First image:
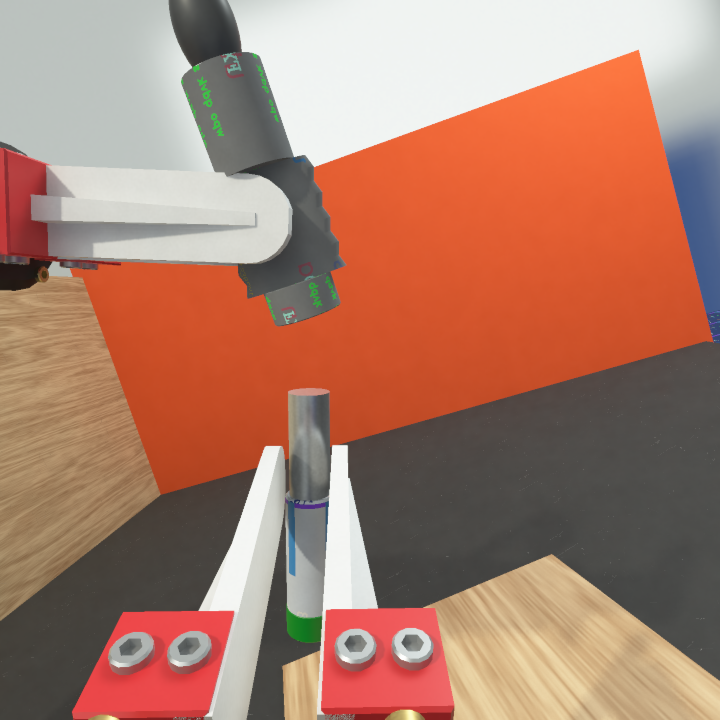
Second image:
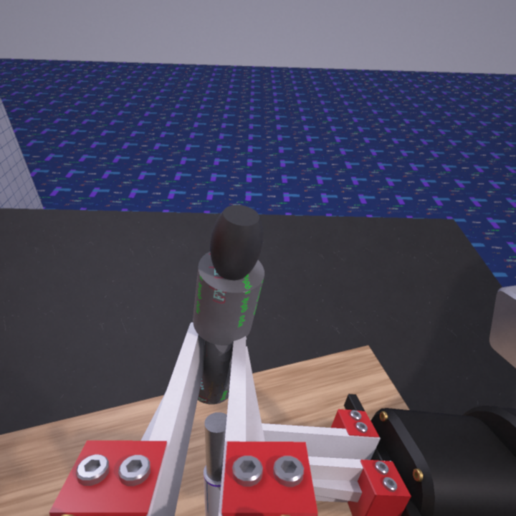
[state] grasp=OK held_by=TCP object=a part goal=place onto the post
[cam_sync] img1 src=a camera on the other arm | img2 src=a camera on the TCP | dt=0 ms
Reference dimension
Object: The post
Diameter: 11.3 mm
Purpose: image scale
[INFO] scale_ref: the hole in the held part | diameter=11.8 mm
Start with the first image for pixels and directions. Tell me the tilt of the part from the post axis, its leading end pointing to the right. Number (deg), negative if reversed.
19

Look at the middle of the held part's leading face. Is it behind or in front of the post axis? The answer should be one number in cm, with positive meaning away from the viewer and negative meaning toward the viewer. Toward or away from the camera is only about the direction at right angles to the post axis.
0.22

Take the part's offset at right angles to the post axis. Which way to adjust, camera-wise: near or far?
Near.

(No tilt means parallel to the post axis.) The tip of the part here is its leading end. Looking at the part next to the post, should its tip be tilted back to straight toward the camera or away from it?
Its tip should be tilted back toward the camera.

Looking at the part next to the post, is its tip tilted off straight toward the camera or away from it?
Its tip is tilted off away from the camera.

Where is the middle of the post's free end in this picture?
x=308, y=391

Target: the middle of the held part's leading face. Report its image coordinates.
x=308, y=314

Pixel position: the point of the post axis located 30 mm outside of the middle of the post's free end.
x=307, y=279

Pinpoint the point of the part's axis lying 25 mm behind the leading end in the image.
x=275, y=223

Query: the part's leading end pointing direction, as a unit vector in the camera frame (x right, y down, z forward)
[0.31, 0.92, 0.23]

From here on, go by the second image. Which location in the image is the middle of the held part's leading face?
x=211, y=383

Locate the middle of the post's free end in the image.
x=217, y=422

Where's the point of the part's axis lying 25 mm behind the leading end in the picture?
x=218, y=345

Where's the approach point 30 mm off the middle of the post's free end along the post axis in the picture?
x=216, y=364

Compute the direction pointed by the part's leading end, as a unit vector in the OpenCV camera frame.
[-0.17, 0.76, 0.63]

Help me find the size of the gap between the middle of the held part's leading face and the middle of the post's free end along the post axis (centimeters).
2.08 cm

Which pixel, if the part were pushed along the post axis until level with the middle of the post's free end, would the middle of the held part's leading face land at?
x=212, y=422

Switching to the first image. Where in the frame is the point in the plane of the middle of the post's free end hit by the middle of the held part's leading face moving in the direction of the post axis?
x=309, y=390
